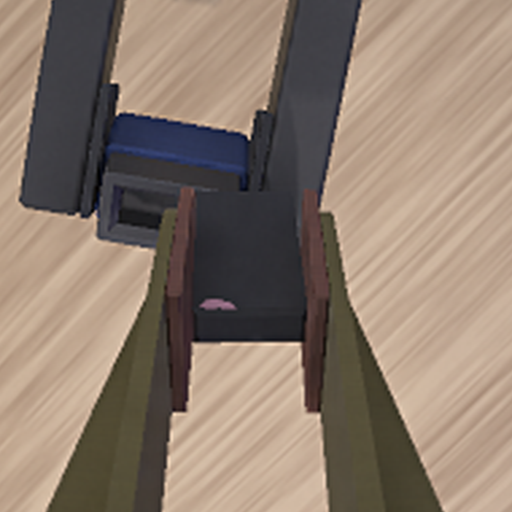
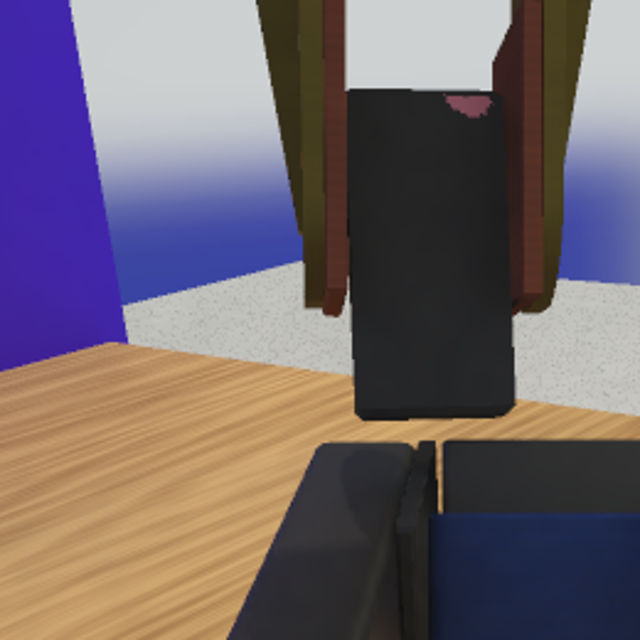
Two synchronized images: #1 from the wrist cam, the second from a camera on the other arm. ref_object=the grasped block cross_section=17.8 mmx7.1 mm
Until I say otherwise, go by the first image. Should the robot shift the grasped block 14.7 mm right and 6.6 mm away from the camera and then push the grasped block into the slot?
No. That move goes the wrong way. Tilt the grasped block's rear end 2° left, pivoting on its tip. Turn it 11° clockwise, as seen from its rear end. Shift the grasped block 14.7 mm left and 6.6 mm away from the camera. Then push it straight in.
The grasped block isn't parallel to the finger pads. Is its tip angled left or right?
left
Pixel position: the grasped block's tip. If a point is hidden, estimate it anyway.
[244, 204]
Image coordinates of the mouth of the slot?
[166, 218]
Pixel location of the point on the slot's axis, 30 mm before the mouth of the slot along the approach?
[149, 314]
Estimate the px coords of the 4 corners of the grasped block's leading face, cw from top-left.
[201, 193], [286, 192], [285, 215], [202, 216]
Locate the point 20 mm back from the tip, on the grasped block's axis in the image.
[247, 266]
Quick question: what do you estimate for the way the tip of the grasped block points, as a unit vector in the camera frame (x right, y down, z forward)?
[-0.05, -0.61, 0.79]
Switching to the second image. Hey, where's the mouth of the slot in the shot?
[558, 443]
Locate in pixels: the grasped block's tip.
[435, 417]
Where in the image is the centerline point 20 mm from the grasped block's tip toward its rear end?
[427, 243]
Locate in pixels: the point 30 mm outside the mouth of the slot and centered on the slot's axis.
[558, 193]
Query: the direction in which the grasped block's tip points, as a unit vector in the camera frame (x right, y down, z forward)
[0.04, 1.00, 0.02]
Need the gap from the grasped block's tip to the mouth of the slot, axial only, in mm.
2.5
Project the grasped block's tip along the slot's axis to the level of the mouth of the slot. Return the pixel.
[435, 439]
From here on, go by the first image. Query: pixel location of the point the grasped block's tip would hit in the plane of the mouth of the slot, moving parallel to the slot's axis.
[244, 197]
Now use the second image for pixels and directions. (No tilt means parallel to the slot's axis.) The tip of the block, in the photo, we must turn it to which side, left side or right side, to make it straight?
left
